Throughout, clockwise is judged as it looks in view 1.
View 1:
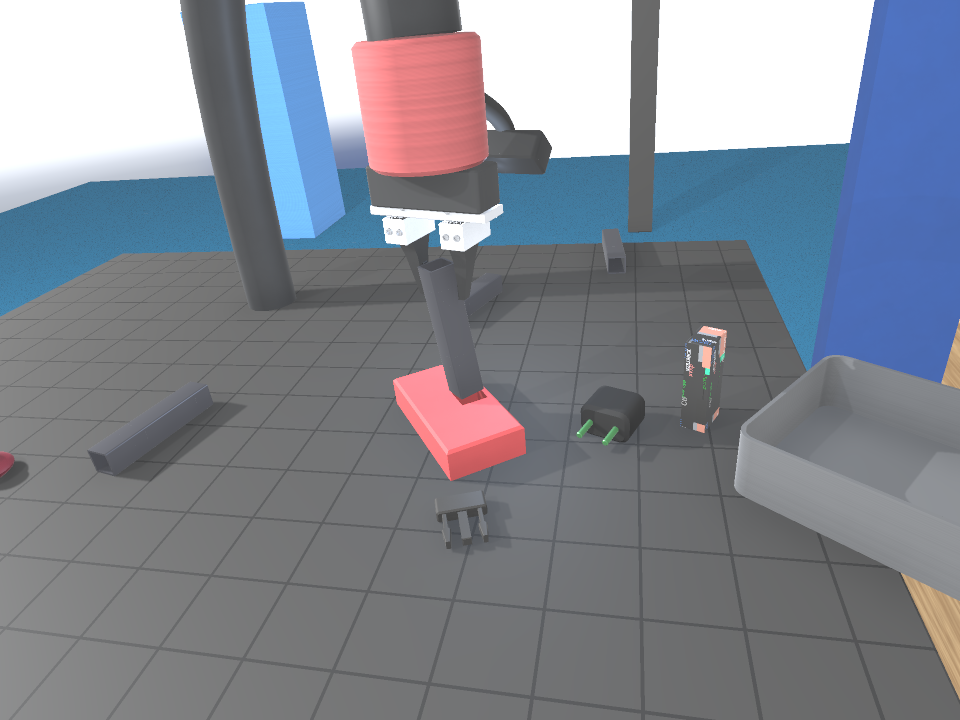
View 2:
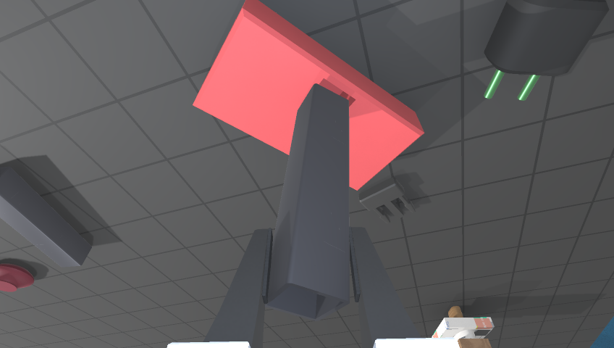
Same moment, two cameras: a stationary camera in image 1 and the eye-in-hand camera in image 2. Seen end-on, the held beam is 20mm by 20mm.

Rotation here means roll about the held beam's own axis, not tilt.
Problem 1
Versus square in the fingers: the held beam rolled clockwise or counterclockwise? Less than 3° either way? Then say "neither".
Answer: clockwise
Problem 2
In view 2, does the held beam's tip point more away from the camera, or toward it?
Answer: away
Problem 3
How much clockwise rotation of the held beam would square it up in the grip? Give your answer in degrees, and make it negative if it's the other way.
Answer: -29
